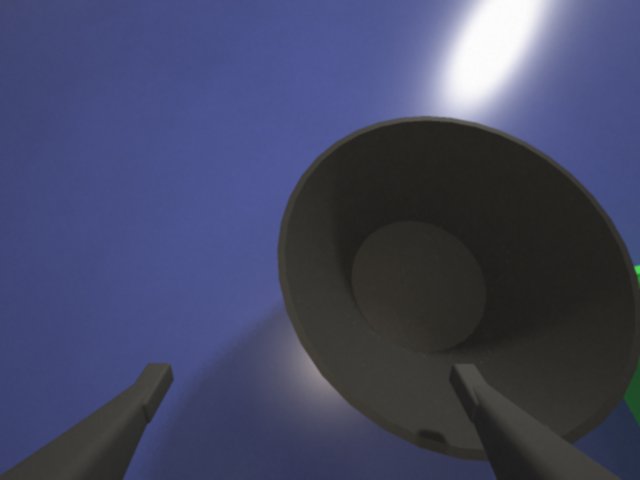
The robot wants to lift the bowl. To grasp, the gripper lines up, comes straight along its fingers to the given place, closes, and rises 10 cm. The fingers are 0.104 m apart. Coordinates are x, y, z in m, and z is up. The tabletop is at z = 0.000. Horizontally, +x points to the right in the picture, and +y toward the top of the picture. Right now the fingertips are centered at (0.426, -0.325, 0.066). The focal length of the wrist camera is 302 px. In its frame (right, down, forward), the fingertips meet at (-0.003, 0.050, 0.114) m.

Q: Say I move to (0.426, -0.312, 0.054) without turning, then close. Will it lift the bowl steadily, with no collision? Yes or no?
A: No

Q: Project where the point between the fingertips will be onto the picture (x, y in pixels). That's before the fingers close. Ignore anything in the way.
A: (313, 339)
